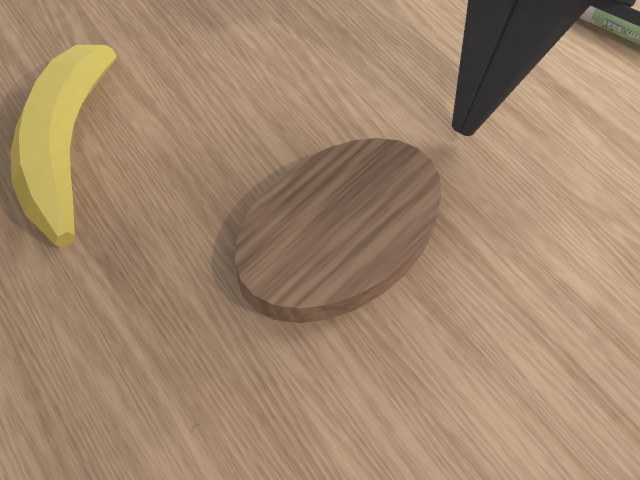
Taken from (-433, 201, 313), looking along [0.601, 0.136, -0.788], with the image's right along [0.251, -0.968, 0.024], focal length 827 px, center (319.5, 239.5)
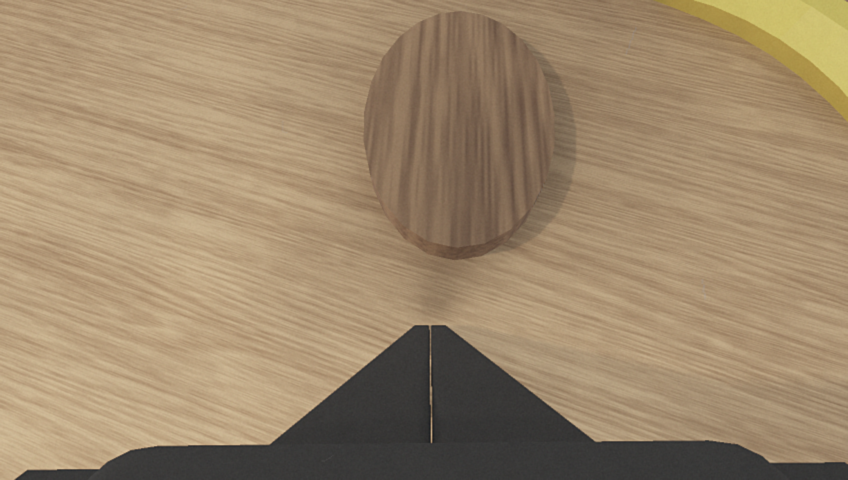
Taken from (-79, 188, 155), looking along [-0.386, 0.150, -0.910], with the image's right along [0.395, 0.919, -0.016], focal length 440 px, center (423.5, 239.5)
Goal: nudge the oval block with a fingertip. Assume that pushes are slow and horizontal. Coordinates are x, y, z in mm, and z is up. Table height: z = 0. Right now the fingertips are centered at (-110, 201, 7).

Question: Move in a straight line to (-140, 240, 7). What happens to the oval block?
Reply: It slides, and turns counterclockwise by about 5° (seen from above).
